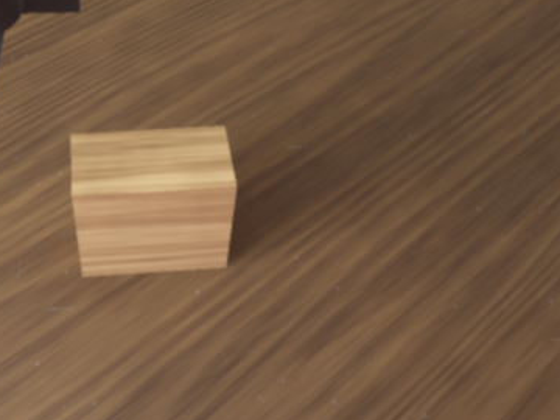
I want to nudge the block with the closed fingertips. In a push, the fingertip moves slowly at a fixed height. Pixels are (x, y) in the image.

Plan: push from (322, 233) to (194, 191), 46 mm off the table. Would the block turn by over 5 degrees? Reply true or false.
false

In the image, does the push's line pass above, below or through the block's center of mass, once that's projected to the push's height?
Through it

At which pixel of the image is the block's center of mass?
(151, 203)
